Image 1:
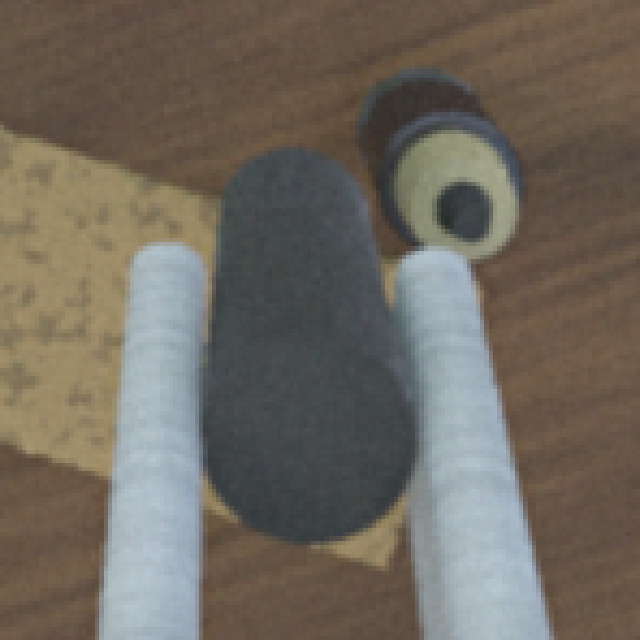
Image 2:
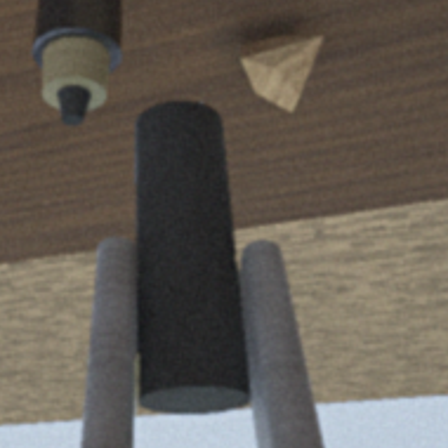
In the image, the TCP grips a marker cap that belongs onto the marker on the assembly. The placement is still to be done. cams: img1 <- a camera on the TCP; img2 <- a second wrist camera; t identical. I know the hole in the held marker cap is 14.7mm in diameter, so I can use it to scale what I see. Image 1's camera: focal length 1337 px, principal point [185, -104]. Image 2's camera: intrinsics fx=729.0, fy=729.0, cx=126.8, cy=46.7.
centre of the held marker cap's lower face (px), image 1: [292, 219]
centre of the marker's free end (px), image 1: [472, 225]
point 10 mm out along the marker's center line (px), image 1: [488, 255]
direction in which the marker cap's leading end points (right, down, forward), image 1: [0.06, -0.11, 0.99]
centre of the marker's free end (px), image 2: [72, 120]
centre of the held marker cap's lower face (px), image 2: [178, 124]
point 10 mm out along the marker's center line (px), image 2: [69, 166]
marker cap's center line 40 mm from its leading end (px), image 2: [190, 336]
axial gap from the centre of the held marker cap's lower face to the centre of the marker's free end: 0.4 mm
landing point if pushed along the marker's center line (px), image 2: [178, 122]
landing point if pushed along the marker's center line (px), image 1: [292, 218]

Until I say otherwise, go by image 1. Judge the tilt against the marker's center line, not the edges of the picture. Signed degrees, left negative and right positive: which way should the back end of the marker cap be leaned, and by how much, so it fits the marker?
+1.6°

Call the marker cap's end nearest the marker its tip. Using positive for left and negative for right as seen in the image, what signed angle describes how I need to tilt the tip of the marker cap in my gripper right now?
1.6°

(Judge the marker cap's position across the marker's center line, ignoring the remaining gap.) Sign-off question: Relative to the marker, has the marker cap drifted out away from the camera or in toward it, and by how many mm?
In toward the camera, 7.2 mm

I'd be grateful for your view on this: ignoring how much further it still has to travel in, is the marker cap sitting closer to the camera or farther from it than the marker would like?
closer

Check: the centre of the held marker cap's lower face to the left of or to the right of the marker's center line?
left

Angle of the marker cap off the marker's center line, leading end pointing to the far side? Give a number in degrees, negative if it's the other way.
-1.3

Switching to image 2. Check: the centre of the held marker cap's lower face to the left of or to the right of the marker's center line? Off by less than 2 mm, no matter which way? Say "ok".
right

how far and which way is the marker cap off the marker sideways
20.5 mm right
